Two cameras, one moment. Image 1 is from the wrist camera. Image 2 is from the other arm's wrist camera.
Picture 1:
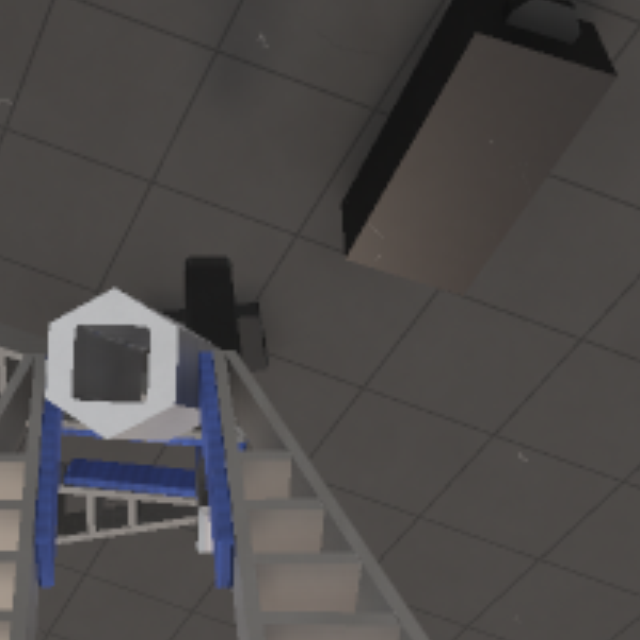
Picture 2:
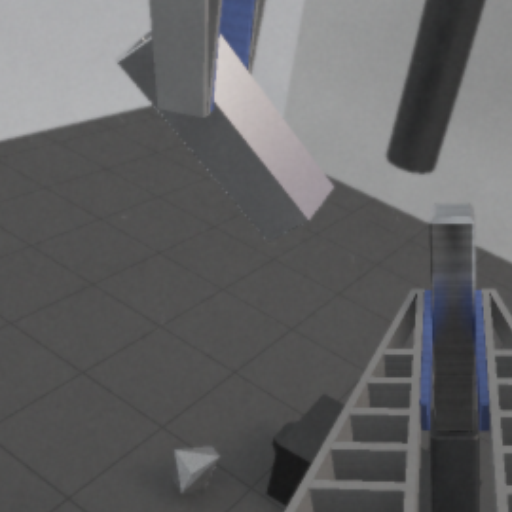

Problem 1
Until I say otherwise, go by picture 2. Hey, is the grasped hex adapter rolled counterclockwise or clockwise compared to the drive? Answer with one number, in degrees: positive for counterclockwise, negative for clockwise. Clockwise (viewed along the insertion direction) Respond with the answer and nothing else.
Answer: 0

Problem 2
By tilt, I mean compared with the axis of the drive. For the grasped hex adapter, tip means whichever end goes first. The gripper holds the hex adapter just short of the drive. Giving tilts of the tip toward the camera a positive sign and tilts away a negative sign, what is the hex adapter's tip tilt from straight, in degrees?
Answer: -8°

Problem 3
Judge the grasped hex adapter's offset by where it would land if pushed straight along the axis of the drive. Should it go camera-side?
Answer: No.

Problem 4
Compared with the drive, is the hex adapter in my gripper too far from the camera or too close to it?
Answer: It's too close to the camera.
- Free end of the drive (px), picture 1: (225, 534)
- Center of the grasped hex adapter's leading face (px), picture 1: (171, 380)
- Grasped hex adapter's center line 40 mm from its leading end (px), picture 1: (115, 364)
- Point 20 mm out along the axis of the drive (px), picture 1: (230, 603)
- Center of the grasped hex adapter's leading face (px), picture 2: (295, 209)
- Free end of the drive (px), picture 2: (452, 210)
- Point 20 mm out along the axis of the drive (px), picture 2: (450, 117)
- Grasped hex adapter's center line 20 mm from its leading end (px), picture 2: (234, 132)
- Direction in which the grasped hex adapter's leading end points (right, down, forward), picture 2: [0.53, 0.71, 0.46]
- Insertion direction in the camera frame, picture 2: [0.06, 0.91, 0.42]
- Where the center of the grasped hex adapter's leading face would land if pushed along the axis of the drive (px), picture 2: (297, 229)
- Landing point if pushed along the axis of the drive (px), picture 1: (171, 368)
